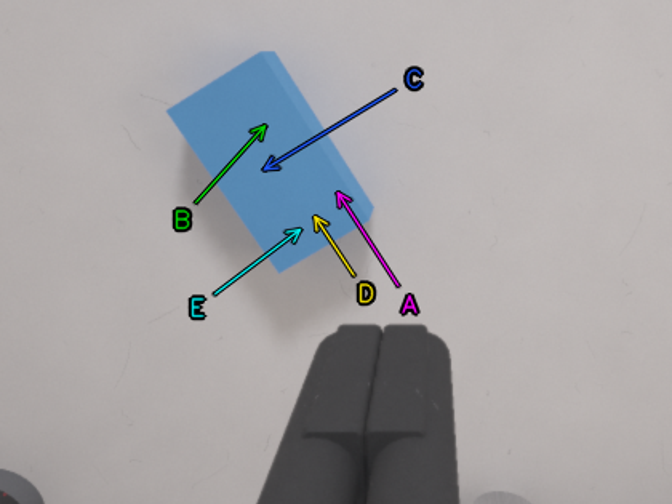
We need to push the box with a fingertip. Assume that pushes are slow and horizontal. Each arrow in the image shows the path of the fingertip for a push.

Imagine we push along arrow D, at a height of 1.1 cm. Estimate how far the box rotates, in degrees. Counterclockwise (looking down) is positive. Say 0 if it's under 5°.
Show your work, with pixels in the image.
The push goes from (353, 275) to (315, 216).
In the image, it goes mostly up.
The center of mass is at (276, 162).
The push's line passes through the center of mass.
Pushing up, through the center of mass, slides it with almost no turn.
Answer: 0
